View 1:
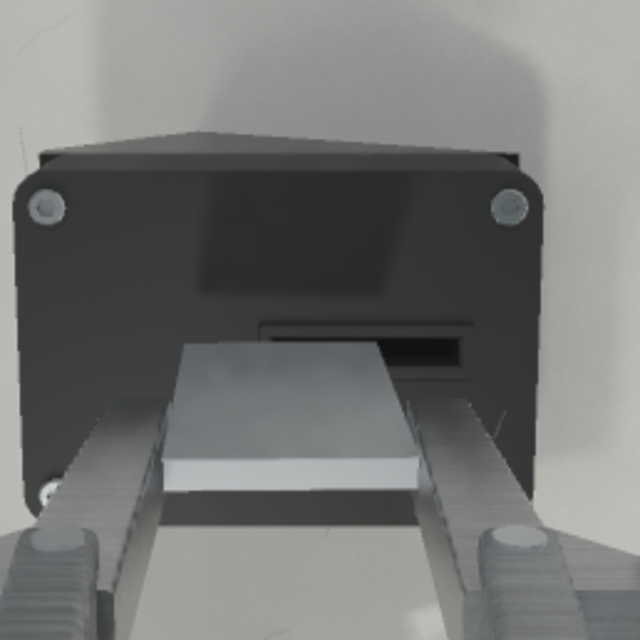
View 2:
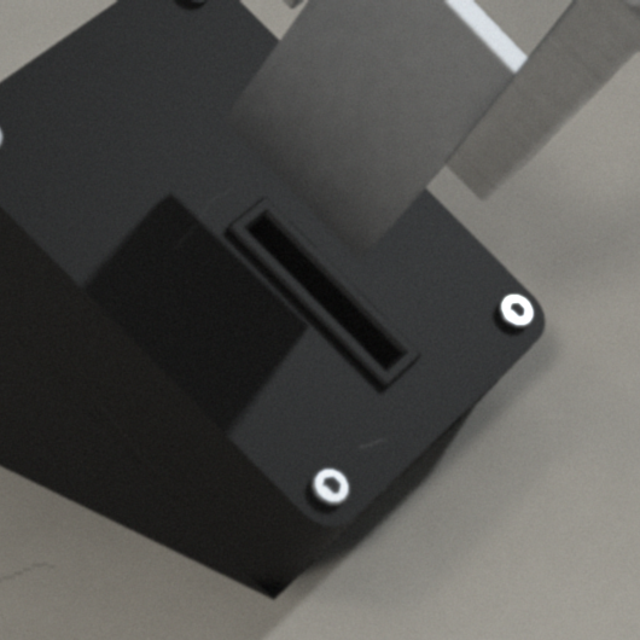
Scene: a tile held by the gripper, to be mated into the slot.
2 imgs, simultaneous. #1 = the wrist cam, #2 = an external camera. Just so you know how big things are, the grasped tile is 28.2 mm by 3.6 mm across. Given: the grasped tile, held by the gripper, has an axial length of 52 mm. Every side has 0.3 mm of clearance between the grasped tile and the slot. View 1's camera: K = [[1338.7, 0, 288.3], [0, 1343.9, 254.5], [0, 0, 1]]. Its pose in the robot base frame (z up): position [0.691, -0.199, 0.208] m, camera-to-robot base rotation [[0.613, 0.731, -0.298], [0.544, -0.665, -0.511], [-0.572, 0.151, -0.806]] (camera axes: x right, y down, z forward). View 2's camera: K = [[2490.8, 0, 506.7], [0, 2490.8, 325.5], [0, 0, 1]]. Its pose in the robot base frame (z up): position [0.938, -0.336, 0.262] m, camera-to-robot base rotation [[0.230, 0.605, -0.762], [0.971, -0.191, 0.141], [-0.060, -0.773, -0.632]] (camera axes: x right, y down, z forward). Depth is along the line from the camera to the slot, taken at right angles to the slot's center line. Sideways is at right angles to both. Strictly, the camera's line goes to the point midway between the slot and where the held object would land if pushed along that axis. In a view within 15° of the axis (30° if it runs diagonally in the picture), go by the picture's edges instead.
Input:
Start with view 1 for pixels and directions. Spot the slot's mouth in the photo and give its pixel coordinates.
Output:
[366, 353]

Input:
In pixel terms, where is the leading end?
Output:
[280, 354]

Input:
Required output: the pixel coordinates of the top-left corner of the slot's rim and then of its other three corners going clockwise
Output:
[272, 339], [459, 339], [458, 366], [273, 366]

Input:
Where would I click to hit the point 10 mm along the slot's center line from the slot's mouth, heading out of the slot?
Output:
[369, 370]

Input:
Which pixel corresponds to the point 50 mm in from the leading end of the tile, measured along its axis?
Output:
[290, 467]

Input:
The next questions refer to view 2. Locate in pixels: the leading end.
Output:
[298, 184]

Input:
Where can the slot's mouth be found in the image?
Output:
[326, 289]

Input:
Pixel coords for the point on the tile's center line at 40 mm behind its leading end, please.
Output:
[411, 40]

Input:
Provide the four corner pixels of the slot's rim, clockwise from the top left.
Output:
[248, 228], [266, 213], [403, 351], [386, 367]

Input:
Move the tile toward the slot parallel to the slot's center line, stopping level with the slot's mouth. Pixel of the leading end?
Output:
[274, 217]

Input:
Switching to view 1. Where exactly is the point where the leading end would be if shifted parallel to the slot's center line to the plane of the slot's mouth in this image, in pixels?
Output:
[280, 337]

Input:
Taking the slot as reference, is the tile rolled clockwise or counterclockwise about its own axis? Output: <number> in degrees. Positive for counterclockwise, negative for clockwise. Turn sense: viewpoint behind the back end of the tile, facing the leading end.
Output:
0

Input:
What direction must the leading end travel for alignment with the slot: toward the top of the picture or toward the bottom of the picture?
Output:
Down

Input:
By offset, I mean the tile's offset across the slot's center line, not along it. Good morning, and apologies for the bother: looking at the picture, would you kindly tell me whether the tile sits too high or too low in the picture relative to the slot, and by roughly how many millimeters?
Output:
Too high, by 2.5 mm

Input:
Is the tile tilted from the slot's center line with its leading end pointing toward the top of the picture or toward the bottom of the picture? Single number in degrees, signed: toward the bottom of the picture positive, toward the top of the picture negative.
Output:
0

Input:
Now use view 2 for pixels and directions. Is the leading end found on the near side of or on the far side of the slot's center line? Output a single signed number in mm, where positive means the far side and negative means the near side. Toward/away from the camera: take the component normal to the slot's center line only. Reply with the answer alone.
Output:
4.9

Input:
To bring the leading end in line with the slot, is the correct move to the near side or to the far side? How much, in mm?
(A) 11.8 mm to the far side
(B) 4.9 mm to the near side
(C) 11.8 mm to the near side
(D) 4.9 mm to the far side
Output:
B
